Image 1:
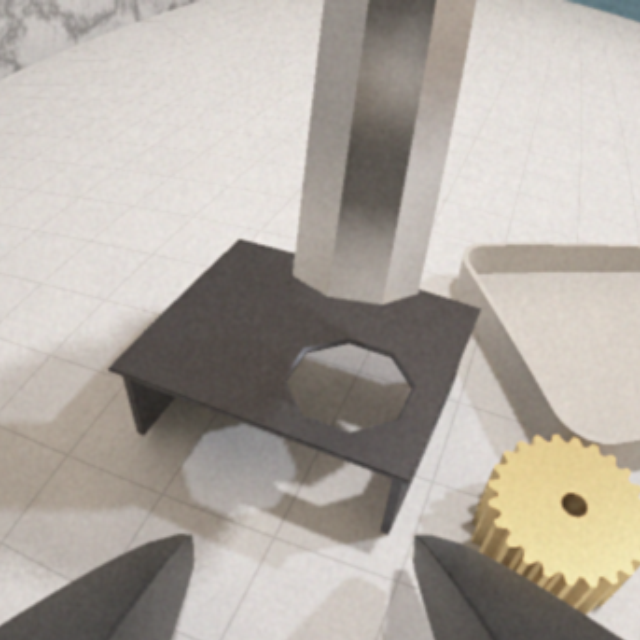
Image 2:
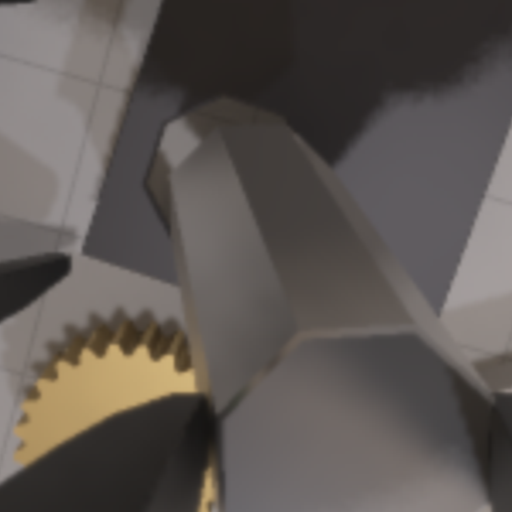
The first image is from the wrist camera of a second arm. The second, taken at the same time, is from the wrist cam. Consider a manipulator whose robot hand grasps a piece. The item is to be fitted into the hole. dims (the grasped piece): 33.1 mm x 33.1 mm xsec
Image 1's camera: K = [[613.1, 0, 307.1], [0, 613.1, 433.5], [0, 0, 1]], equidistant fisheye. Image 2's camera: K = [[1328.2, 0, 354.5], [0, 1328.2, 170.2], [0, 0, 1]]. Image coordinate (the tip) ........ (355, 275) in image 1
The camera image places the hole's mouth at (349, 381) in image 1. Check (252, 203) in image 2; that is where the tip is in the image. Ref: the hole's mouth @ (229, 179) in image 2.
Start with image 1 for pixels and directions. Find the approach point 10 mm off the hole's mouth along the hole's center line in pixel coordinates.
(352, 357)

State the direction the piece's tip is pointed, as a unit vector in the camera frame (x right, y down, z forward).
[-0.11, 0.76, 0.64]

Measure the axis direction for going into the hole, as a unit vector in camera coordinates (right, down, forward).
[-0.03, 0.65, 0.76]

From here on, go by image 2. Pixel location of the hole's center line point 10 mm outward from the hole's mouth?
(225, 188)

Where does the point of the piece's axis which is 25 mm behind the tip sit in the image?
(266, 237)

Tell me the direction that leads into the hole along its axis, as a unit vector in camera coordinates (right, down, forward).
[0.00, -0.17, 0.98]

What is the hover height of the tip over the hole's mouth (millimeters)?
33.0 mm

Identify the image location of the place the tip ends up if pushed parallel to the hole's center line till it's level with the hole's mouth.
(262, 174)

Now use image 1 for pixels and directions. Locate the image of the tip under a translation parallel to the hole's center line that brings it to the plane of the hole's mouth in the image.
(347, 364)

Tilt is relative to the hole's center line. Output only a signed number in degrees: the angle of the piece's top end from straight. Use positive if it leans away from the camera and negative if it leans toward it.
10

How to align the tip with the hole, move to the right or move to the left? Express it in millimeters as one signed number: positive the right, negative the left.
1.3

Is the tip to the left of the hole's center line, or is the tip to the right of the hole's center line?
left

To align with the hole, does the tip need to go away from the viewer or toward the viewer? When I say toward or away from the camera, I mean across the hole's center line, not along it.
toward

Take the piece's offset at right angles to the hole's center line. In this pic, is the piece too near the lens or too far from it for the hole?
Too far

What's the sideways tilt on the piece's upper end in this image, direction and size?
Right, 3°

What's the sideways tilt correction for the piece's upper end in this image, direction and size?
Left, 3°

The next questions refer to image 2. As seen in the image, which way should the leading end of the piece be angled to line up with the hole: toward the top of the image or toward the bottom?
bottom

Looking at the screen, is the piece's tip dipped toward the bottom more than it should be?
No

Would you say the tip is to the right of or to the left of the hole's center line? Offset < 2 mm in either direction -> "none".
right

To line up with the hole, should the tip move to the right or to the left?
left
